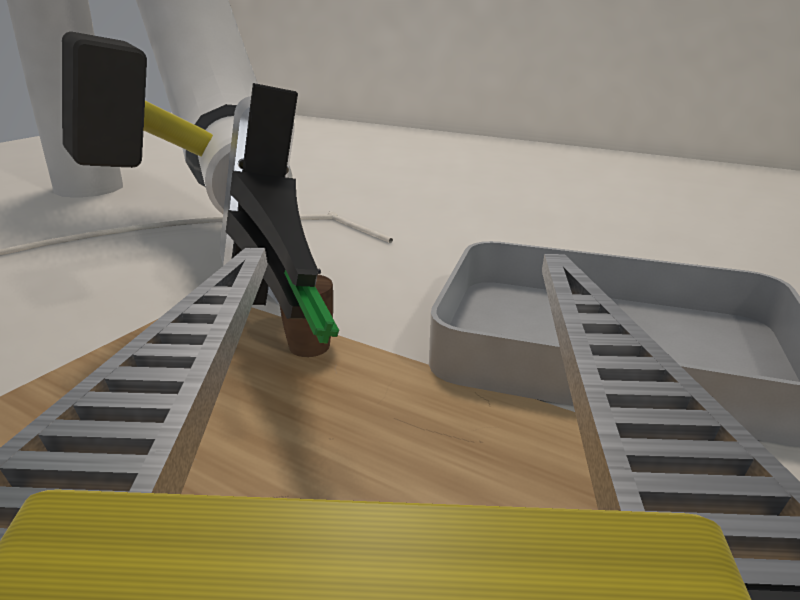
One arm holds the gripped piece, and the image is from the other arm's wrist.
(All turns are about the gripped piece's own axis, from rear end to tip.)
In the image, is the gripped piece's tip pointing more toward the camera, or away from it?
Toward
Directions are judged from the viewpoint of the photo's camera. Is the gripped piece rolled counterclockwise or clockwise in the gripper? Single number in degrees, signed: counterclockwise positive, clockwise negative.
-5
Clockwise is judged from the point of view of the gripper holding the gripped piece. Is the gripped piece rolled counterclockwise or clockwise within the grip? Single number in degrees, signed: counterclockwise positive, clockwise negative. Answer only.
5
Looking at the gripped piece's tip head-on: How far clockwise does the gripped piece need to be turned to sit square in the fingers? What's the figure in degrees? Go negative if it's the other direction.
-5
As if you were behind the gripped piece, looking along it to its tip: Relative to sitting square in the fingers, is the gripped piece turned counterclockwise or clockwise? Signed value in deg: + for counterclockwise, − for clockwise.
5
